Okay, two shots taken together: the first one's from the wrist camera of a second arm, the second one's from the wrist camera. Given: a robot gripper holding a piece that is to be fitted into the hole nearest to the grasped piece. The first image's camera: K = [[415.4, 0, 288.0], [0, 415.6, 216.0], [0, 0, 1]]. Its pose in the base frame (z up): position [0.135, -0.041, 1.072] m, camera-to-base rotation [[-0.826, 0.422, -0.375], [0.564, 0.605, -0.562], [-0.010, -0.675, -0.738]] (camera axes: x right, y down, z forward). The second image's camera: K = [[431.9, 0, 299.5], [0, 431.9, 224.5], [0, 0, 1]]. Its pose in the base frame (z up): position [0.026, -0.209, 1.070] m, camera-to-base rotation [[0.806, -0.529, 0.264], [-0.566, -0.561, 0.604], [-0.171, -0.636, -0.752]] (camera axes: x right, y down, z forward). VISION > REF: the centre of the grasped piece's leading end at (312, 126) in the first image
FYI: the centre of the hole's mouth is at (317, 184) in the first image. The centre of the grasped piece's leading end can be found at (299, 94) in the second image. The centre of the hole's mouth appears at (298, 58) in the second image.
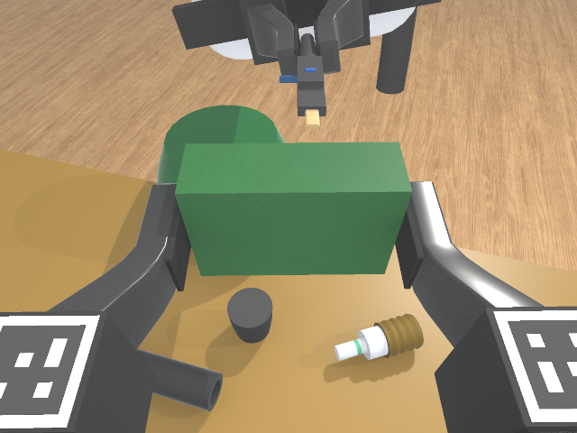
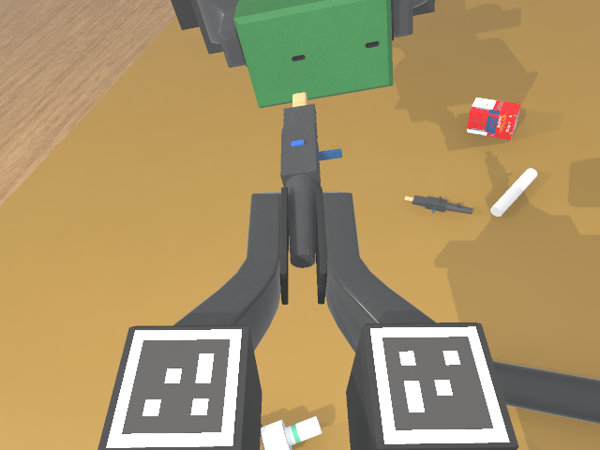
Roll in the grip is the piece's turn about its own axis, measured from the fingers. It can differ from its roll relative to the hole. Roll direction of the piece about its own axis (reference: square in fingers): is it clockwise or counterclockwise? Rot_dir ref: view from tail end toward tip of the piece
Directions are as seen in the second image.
counterclockwise
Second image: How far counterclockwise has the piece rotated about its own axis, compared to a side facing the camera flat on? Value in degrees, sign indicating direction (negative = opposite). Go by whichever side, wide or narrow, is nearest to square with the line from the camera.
9
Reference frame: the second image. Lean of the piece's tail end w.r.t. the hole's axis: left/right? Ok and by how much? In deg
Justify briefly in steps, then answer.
Tip at (299, 94)
50 mm back along its center line: (302, 238)
If it were straight, that would be at (302, 226)
The difference has a component of 0.2 px left
At about 5.03 px/mm, that's 0.2 / 5.03 = 0.0 mm
Its tail end leans asin(0.0 / 50) = 0° that way
Answer: 0°
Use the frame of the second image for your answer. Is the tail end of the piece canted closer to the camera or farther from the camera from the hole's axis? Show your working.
If it were straight, the piece would be seen about 29° from end-on
It's seen about 34° from end-on
Its tail end leans 34 - 29 = 5° farther from the camera, so its tip points closer to the camera
Answer: farther
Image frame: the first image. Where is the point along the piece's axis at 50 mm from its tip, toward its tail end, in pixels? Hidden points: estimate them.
(307, 46)
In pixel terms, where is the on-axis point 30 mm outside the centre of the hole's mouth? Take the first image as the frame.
(311, 109)
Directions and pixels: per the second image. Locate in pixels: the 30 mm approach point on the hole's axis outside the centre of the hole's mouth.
(299, 110)
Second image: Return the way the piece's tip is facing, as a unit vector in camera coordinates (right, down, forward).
[-0.01, -0.77, 0.64]
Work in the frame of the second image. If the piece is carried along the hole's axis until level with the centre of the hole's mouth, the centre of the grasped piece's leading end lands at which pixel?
(298, 58)
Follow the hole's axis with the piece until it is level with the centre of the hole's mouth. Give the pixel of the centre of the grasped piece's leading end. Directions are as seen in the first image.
(317, 184)
